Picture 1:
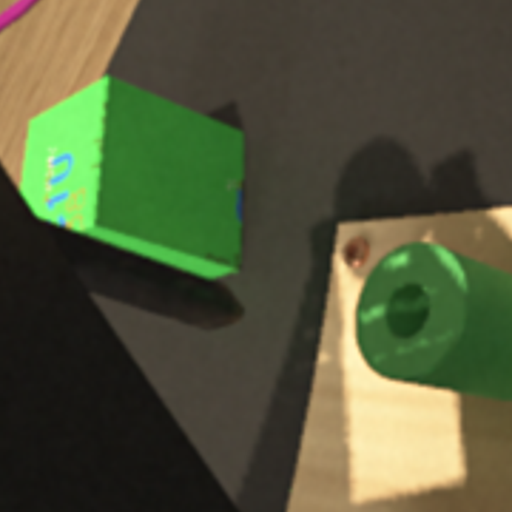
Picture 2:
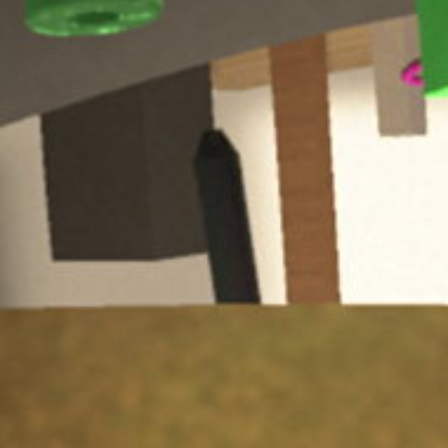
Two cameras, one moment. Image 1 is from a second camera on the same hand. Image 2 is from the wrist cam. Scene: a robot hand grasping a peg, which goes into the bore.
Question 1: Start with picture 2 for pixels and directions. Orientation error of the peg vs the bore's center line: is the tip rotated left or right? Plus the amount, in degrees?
left, 5°
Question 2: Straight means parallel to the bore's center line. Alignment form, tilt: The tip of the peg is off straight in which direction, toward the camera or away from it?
The tip is off straight by 5° toward the camera.
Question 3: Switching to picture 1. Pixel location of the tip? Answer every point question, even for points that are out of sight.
(237, 314)
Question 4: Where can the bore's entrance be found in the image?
(406, 310)
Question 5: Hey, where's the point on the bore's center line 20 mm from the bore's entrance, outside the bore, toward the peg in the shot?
(297, 278)
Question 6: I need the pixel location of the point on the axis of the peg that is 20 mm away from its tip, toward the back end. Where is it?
(96, 266)
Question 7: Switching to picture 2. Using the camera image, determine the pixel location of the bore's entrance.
(94, 19)
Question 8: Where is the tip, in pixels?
(211, 129)
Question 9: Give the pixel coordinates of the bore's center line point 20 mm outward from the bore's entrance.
(104, 176)
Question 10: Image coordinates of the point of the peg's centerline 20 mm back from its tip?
(236, 286)
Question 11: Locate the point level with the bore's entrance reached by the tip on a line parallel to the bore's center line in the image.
(204, 9)
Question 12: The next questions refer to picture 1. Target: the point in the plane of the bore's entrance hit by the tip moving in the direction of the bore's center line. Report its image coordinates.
(321, 334)
